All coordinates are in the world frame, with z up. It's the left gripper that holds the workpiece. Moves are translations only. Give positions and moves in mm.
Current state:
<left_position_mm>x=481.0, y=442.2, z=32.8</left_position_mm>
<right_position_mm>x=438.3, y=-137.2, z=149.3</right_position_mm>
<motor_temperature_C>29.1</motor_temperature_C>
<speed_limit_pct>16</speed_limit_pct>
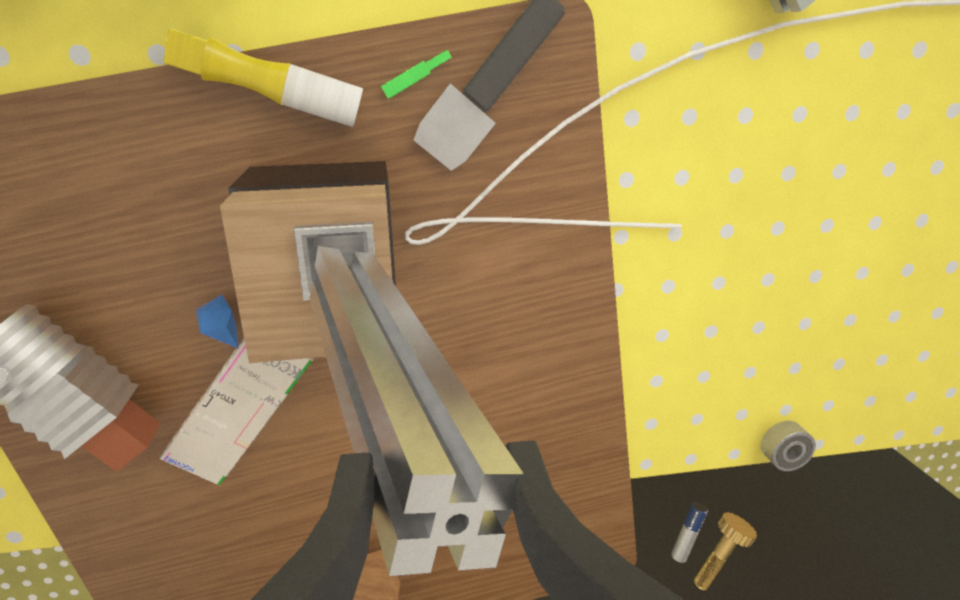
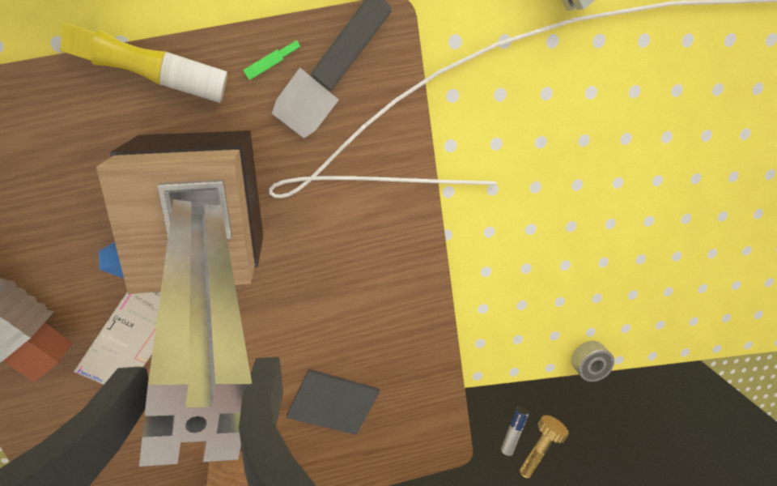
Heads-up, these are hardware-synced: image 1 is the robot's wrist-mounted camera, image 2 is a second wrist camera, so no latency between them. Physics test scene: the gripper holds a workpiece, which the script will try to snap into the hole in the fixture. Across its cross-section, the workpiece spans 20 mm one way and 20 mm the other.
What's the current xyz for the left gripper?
x=481.0, y=442.2, z=32.8
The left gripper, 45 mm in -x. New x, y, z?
x=436.0, y=442.2, z=32.8
